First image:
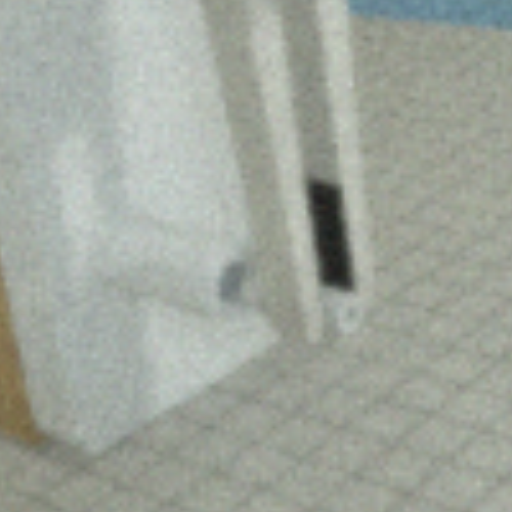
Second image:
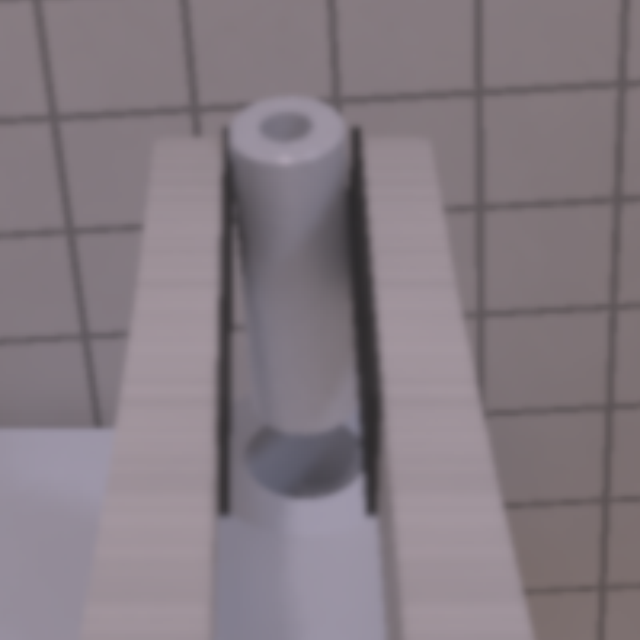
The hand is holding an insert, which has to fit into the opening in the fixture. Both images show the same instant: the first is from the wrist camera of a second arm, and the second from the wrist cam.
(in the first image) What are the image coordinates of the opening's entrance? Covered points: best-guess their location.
(233, 283)
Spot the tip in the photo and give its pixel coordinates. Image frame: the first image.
(253, 290)
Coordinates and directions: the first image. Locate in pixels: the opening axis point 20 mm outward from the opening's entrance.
(314, 307)
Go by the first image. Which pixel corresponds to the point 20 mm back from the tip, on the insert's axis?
(341, 312)
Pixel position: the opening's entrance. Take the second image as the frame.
(305, 455)
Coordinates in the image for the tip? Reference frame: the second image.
(305, 397)
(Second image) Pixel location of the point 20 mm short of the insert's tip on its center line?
(288, 153)
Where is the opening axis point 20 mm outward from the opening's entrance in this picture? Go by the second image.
(306, 221)
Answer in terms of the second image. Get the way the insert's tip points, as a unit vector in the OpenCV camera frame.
[0.07, 0.85, 0.52]
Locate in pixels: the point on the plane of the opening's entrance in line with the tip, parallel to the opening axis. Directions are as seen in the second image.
(305, 453)
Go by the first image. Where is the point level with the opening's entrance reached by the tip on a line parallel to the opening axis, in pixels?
(233, 284)
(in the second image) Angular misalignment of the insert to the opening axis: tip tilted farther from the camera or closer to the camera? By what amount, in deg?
0 degrees
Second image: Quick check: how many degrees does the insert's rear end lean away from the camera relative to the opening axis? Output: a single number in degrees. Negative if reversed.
0
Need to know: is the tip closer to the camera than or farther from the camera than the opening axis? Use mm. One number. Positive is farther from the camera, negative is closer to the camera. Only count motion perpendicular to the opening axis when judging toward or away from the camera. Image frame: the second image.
0.2
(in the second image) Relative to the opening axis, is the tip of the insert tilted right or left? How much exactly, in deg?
Right, 3 degrees
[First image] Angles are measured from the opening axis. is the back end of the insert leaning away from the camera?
yes
